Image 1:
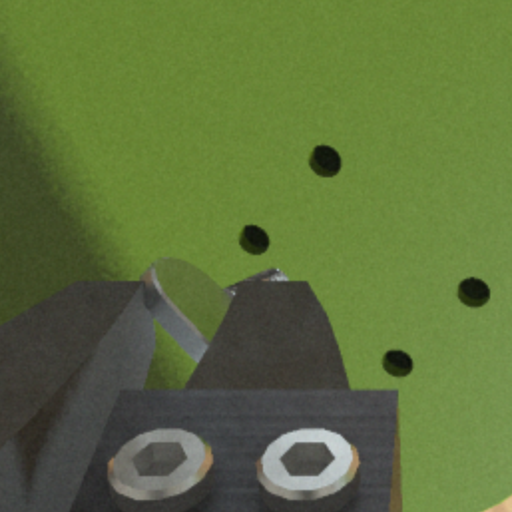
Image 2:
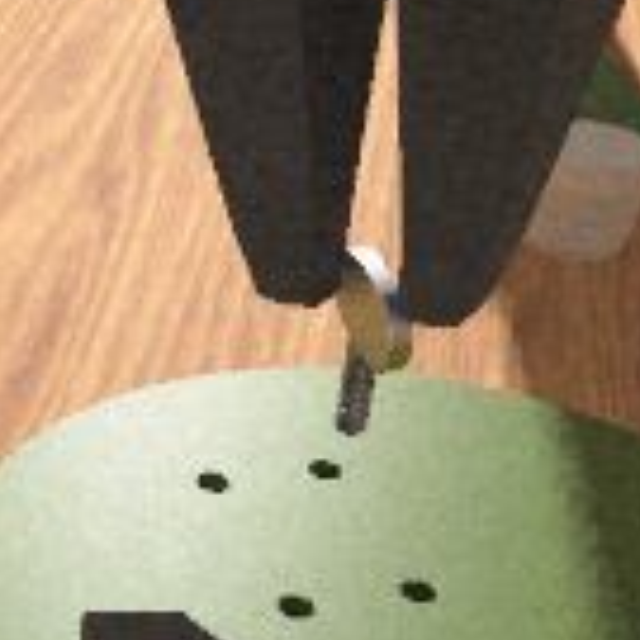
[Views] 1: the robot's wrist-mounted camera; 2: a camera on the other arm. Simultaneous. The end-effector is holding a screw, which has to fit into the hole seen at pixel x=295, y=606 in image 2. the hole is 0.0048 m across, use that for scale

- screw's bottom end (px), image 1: [274, 283]
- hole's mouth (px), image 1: [324, 161]
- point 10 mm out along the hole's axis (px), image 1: [301, 188]
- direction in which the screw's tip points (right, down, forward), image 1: [0.21, -0.13, 0.97]
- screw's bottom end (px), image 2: [350, 424]
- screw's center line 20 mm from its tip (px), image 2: [372, 302]
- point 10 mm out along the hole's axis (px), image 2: [310, 543]
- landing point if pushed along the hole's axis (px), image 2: [312, 578]
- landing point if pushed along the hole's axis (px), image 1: [331, 206]
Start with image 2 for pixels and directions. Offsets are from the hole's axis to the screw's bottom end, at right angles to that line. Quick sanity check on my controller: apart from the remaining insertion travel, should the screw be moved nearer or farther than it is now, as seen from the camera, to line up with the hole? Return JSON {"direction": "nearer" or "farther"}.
{"direction": "nearer"}
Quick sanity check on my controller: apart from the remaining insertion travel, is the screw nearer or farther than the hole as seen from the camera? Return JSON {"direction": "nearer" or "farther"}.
{"direction": "farther"}
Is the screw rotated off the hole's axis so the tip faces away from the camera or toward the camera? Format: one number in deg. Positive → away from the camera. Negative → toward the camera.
16.0
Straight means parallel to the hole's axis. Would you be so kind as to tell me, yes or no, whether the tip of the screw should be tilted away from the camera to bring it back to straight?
No
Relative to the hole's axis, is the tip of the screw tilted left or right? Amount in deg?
right, 2.2 deg
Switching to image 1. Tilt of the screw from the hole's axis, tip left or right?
right
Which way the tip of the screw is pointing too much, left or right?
It points too much to the right.
